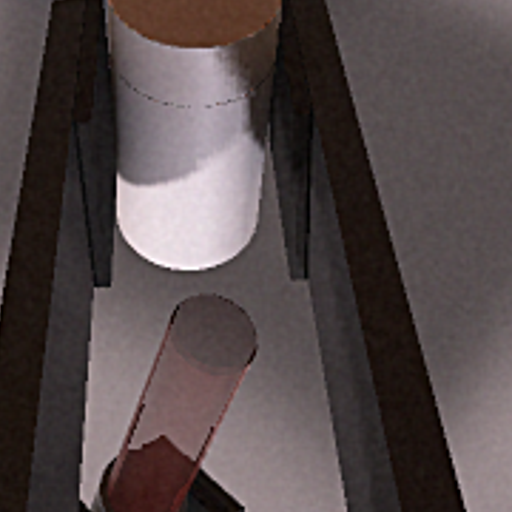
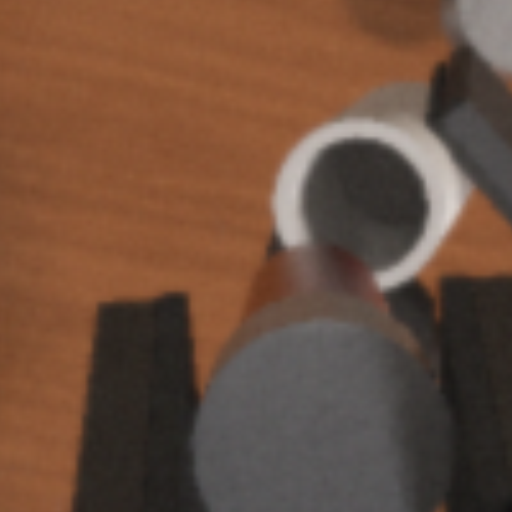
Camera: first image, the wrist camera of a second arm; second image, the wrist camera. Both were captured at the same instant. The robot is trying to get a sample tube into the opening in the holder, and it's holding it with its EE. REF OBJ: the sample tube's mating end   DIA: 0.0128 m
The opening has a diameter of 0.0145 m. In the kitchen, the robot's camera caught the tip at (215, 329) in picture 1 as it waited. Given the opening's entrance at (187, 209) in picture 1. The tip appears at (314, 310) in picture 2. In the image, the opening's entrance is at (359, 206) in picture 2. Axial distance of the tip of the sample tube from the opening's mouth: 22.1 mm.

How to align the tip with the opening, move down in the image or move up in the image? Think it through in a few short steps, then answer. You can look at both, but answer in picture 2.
Tip at (314, 310), opening at (359, 206)
Gap along the axis ≈ 22.1 mm
Pushed straight in, it lands at (353, 262)
Its miss has a component of 55.9 px down in the image
Scale that way ≈ 9.54 px/mm
Offset = 55.9 / 9.54 = 5.9 mm
Answer: up

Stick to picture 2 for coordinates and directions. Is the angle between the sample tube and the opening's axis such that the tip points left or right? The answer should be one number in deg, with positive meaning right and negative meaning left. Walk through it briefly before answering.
Tip at (314, 310)
50 mm back along its center line: (320, 409)
If it were straight, that would be at (178, 477)
The difference has a component of 138.6 px right
At about 14.77 px/mm, that's 138.6 / 14.77 = 9.4 mm
Its rear end leans asin(9.4 / 50) = 11° that way, so its tip points left
Answer: -11

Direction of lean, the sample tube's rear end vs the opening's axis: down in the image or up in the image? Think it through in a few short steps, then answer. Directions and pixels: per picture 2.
Tip at (314, 310)
50 mm back along its center line: (320, 409)
If it were straight, that would be at (178, 477)
The difference has a component of 72.0 px up in the image
At about 14.41 px/mm, that's 72.0 / 14.41 = 5.0 mm
Its rear end leans asin(5.0 / 50) = 6° that way, so its tip points down in the image
Answer: up

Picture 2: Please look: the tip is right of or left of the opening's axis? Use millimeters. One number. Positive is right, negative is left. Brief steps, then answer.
Tip at (314, 310), opening at (359, 206)
Gap along the axis ≈ 22.1 mm
Pushed straight in, it lands at (353, 262)
Its miss has a component of 5.5 px left
Scale that way ≈ 9.56 px/mm
Offset = 5.5 / 9.56 = 0.6 mm
Answer: -0.6
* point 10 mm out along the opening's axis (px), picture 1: (185, 255)
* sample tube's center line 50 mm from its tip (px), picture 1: (143, 493)
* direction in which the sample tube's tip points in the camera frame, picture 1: [0.20, -0.75, -0.64]
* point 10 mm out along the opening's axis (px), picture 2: (343, 224)
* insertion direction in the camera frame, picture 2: [0.21, -0.27, 0.94]
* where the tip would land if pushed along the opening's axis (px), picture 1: (222, 236)
